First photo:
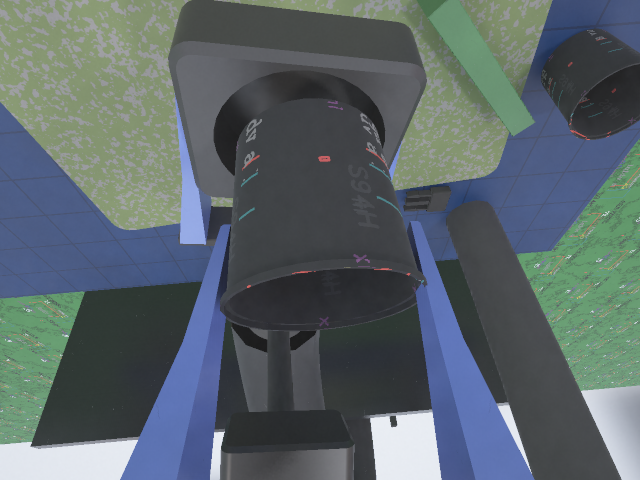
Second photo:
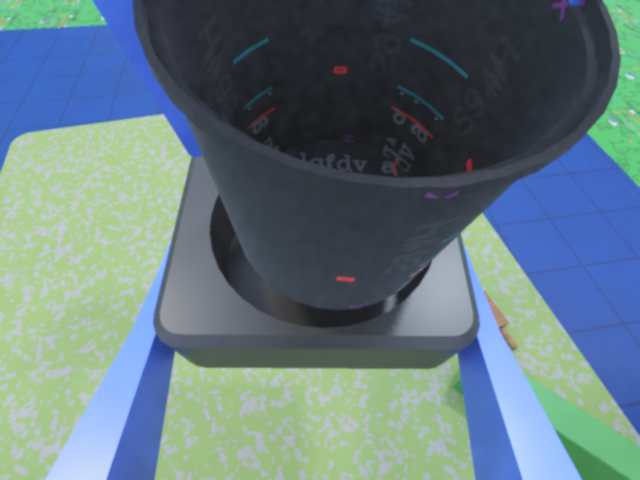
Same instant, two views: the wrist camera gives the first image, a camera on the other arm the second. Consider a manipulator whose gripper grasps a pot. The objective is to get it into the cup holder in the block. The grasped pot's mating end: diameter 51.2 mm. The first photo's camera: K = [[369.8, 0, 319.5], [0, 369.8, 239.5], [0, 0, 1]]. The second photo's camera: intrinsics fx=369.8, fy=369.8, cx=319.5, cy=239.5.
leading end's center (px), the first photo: x=308, y=154
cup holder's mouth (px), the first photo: x=300, y=146
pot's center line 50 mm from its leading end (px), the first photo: x=322, y=284
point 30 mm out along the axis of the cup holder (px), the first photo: x=303, y=214
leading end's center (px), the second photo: x=335, y=214
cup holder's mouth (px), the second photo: x=323, y=217
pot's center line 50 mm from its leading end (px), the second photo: x=370, y=40
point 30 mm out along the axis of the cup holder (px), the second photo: x=326, y=134
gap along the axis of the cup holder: 2 mm
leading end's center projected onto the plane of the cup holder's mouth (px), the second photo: x=334, y=220
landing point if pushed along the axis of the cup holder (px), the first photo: x=308, y=149
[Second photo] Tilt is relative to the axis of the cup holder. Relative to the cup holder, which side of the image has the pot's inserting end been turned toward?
Left
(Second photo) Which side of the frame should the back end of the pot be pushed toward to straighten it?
Left
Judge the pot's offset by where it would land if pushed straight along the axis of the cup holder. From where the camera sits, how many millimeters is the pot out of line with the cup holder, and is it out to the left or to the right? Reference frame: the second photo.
3 mm, to the right
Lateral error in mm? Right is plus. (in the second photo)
3 mm
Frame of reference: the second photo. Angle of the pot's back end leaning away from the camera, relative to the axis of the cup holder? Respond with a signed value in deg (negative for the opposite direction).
-4
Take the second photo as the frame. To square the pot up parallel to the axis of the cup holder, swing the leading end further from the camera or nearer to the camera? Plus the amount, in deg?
nearer, 4 deg
